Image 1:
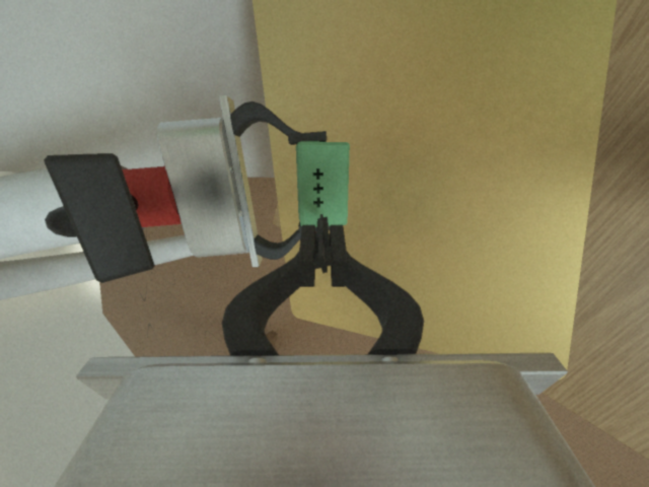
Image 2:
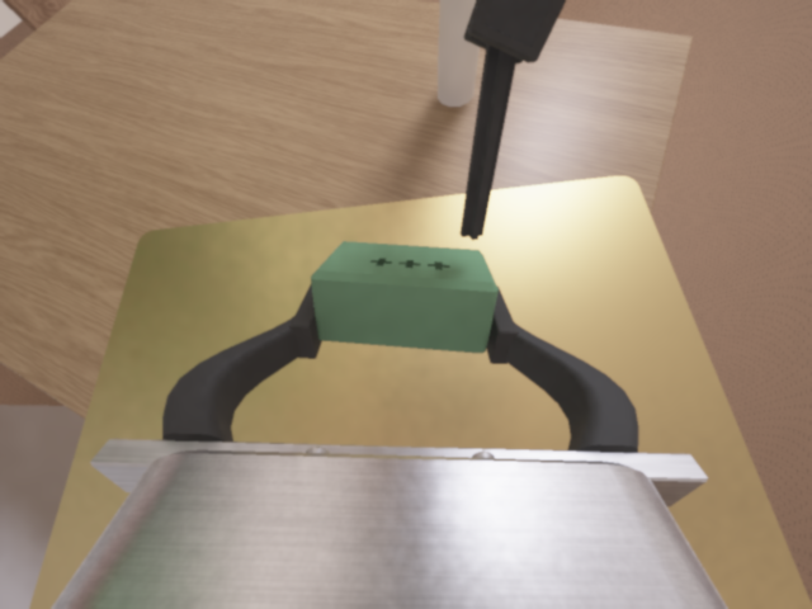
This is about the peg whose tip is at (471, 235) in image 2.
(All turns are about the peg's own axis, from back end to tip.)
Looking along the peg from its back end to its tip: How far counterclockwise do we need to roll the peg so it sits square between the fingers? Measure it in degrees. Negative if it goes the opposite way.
-14.3

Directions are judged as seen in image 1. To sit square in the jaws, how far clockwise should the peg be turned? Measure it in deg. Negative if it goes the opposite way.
14.3

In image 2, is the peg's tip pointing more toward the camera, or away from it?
away
